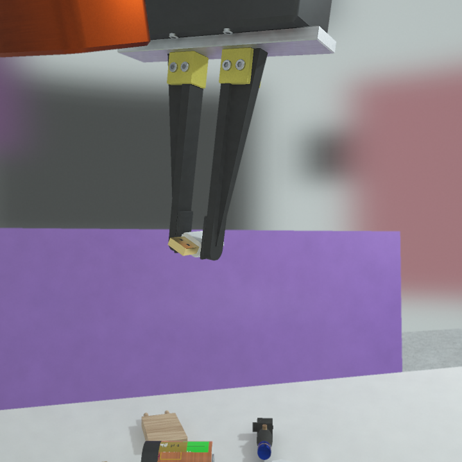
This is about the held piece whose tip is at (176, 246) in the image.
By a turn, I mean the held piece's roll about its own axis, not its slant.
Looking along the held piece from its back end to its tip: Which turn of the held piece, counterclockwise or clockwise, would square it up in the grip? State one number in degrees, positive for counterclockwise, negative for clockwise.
-20
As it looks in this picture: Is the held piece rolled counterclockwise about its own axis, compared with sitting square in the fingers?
no
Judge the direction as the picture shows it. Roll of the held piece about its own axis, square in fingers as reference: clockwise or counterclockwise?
clockwise
